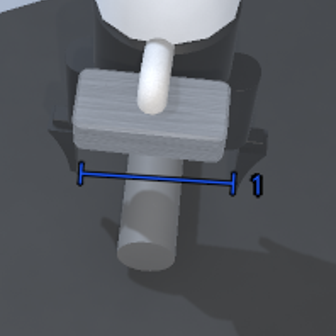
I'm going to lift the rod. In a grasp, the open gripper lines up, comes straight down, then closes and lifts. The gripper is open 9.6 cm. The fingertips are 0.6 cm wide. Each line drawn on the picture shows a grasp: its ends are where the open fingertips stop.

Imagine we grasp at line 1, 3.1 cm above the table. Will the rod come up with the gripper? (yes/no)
no
